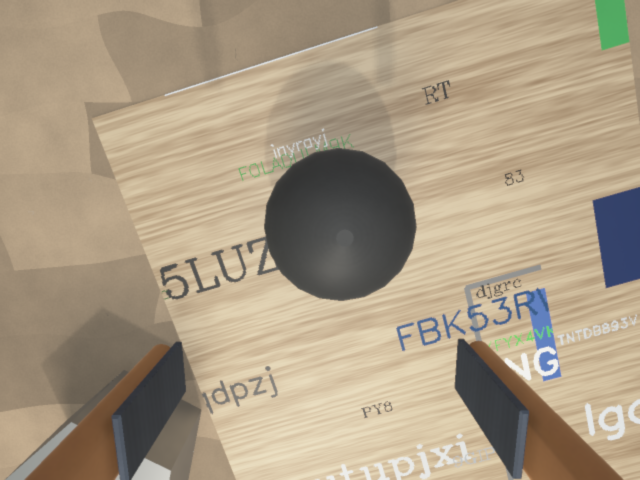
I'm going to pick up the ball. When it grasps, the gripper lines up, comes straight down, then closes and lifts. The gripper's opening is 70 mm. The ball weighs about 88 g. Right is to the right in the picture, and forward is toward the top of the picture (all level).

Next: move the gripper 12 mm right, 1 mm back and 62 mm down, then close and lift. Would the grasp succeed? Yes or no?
No

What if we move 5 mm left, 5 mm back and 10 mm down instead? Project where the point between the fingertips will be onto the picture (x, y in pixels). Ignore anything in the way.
[303, 362]
